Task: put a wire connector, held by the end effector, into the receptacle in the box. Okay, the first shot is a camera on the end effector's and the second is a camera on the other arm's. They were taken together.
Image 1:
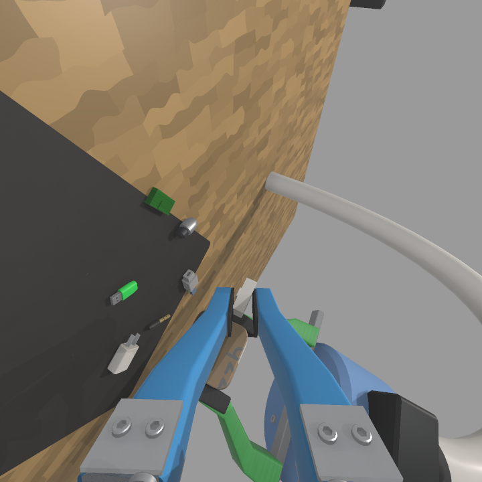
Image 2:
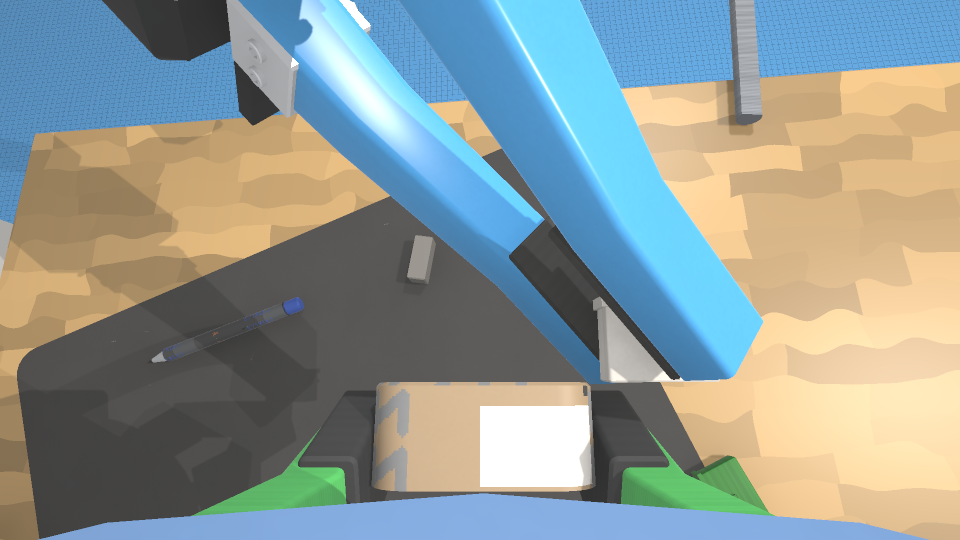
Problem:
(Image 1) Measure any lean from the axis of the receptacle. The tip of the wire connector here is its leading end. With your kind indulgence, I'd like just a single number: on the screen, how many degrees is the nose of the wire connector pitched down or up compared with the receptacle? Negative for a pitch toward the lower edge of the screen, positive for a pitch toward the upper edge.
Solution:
+2°
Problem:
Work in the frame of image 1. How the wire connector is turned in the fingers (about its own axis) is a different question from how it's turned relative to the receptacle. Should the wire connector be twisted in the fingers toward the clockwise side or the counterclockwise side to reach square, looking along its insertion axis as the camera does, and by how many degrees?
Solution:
the counterclockwise side, 24 degrees
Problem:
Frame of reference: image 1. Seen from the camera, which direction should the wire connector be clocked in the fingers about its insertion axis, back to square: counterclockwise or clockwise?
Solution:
counterclockwise
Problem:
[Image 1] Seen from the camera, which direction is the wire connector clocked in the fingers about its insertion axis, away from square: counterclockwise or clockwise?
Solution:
clockwise
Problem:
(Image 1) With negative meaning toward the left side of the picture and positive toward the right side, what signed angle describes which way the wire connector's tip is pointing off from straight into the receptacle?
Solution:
-4°
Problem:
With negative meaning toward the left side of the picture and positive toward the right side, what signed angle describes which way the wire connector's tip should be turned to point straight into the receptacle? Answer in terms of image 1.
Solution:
+4°
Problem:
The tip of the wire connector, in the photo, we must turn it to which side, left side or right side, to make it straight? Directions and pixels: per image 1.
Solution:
right
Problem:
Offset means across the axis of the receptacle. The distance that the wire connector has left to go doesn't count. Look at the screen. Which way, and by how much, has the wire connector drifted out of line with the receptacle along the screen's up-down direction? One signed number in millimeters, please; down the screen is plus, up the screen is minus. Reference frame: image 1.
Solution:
-29.2 mm
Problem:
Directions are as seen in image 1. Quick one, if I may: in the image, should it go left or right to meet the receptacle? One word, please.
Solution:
left
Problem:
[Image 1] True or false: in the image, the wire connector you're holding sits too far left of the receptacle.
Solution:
False
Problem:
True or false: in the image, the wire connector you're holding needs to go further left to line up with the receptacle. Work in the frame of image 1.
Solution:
True
